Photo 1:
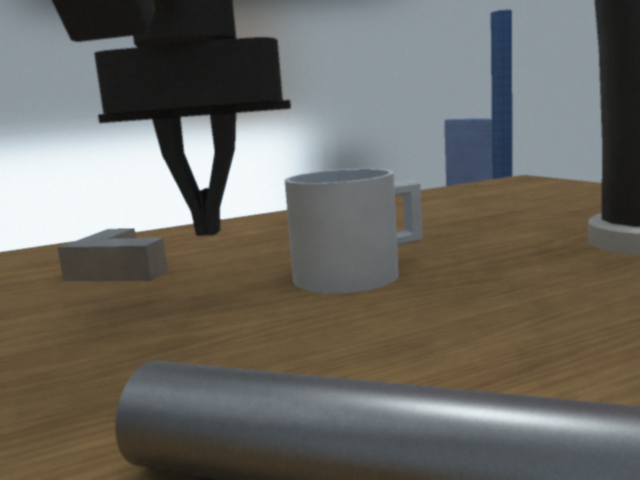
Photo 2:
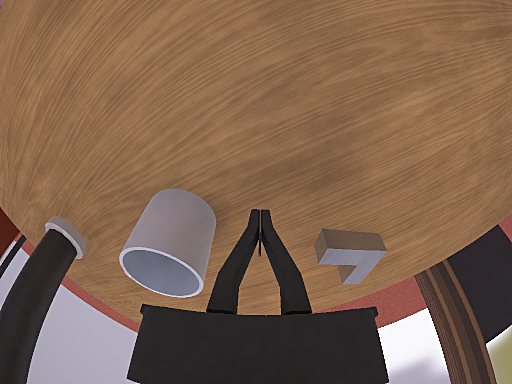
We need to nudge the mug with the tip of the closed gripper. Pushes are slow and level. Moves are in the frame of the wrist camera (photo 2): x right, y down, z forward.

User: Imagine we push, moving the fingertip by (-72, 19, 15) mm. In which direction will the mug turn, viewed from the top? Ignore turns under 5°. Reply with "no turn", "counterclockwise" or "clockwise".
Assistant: counterclockwise

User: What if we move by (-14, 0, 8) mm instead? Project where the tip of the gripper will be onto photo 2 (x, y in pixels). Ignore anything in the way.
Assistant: (242, 216)

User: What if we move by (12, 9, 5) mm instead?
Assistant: (274, 227)
